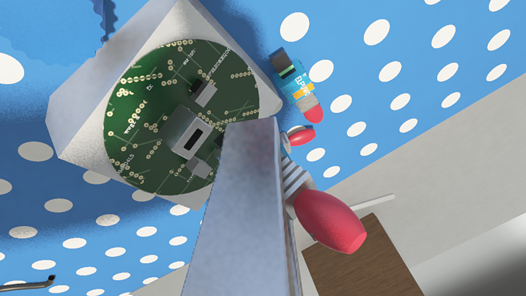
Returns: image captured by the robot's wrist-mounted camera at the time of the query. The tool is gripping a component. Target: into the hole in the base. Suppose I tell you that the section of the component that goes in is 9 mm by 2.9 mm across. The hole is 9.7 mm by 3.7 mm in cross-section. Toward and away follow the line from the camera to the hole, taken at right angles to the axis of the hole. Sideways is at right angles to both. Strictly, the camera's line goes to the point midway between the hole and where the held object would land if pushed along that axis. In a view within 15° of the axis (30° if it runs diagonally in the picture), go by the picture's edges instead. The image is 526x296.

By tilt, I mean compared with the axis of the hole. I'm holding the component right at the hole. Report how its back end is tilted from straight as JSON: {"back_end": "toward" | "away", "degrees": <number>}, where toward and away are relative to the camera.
{"back_end": "toward", "degrees": 2}
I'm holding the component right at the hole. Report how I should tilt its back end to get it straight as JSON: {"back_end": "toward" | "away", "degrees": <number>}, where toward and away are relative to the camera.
{"back_end": "away", "degrees": 2}
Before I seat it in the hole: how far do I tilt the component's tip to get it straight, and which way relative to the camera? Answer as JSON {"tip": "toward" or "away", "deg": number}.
{"tip": "toward", "deg": 2}
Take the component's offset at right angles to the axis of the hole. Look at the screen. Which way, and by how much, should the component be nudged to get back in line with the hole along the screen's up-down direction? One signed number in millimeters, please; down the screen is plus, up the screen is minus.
+8.7 mm
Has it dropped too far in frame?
No
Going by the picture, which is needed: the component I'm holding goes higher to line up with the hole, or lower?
lower
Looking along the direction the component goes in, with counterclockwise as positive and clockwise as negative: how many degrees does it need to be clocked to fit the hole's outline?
14°
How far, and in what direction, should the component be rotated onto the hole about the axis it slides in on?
14 degrees counterclockwise
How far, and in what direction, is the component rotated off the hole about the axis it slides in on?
14 degrees clockwise
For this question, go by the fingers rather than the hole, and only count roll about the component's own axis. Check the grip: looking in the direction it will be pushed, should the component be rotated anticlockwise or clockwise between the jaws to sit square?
It should be rotated clockwise between the jaws.
